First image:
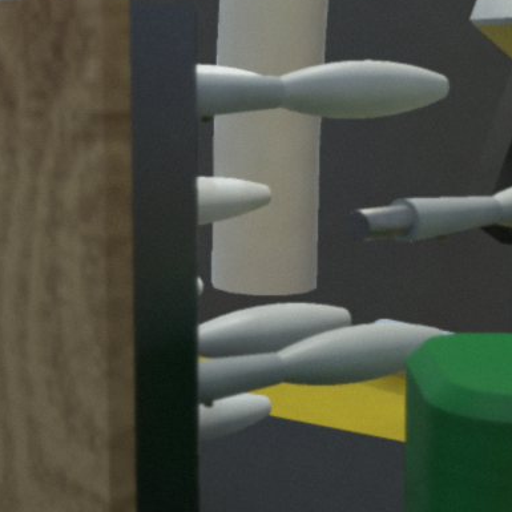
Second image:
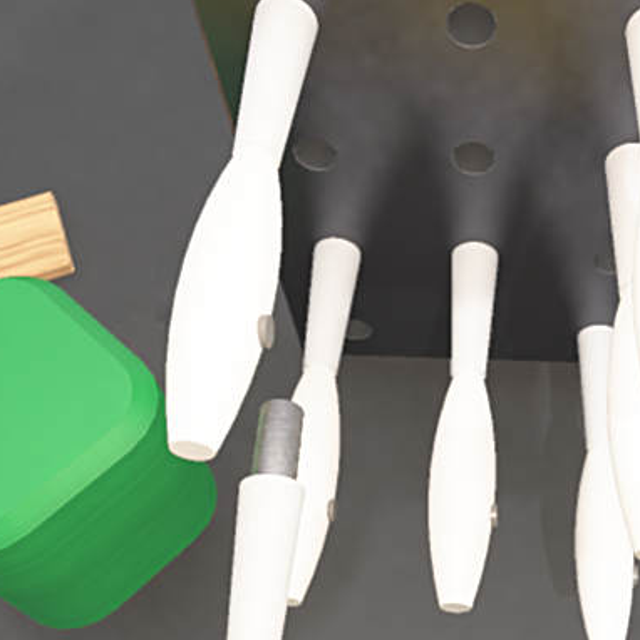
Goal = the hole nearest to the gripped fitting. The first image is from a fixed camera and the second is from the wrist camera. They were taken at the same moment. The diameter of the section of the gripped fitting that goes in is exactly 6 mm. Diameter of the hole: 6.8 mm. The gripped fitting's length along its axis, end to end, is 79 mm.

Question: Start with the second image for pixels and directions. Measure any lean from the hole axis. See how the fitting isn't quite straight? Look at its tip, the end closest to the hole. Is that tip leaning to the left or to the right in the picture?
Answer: Left

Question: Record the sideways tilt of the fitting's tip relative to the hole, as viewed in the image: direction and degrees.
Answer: Left, 2°
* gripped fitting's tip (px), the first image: (358, 225)
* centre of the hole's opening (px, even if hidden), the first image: (154, 245)
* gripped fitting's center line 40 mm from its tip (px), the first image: (497, 209)
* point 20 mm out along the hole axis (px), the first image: (248, 235)
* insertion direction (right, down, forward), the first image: [-0.86, 0.07, -0.51]
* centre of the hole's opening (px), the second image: (315, 154)
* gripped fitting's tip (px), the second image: (283, 409)
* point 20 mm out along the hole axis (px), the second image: (298, 250)
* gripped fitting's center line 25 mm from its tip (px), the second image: (261, 584)
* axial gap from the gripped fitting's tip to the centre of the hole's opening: 47 mm
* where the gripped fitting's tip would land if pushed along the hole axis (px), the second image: (325, 157)
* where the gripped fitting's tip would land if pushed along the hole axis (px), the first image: (149, 248)

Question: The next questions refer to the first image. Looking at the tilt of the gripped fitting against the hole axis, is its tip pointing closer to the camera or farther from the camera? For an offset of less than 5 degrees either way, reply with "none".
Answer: none
